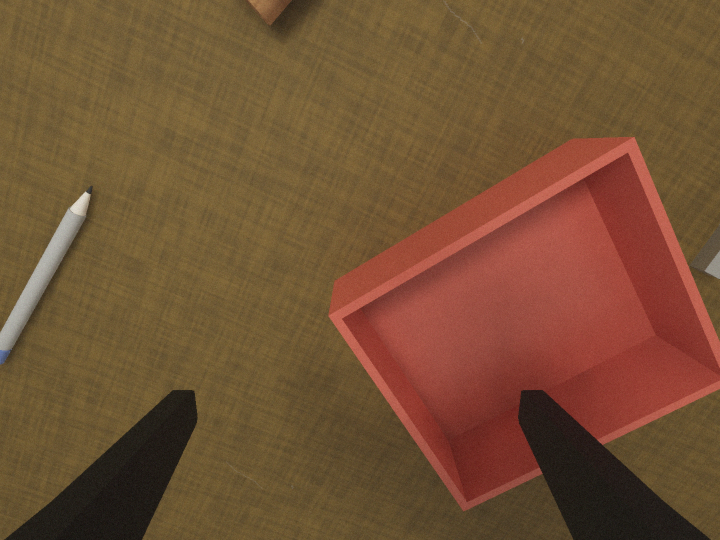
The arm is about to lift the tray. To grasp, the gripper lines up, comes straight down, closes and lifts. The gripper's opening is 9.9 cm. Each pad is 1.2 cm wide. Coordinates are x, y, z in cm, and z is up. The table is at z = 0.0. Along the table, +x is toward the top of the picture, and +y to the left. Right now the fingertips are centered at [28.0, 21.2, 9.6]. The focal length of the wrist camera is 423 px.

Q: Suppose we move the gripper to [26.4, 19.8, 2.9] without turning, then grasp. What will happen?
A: It's held firmly, and lifts cleanly.

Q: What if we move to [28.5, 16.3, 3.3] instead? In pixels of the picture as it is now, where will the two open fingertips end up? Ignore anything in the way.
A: [355, 311] and [577, 311]

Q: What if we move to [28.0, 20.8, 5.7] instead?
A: [242, 346] and [493, 346]

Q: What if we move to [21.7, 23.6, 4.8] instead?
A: [196, 463] and [413, 462]

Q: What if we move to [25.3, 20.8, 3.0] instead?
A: [261, 371] and [469, 371]

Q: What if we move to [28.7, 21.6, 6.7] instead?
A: [210, 340] and [479, 340]

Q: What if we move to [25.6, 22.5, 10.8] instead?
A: [146, 498] and [482, 498]
